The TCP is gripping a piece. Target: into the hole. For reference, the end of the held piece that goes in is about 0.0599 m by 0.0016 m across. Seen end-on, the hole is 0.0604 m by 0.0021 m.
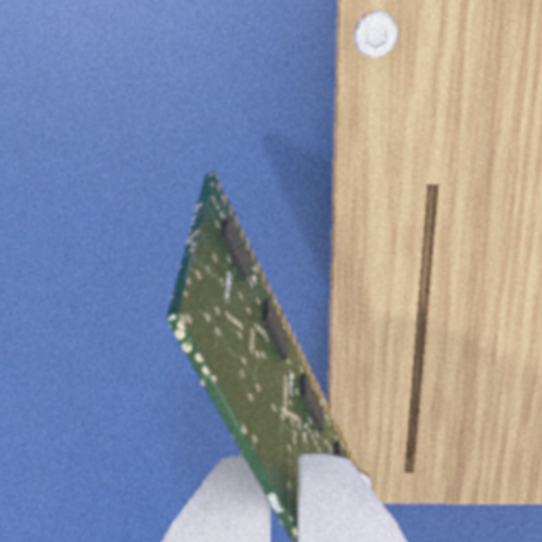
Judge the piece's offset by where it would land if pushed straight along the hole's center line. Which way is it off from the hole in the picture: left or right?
Left

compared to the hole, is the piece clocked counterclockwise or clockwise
counterclockwise

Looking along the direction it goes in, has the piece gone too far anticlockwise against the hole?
Yes

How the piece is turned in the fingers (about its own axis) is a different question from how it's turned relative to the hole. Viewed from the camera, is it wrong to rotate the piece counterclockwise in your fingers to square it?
Yes

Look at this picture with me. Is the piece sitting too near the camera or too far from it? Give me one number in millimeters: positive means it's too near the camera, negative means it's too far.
+14 mm

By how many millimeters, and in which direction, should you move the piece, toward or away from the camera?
14 mm away from the camera
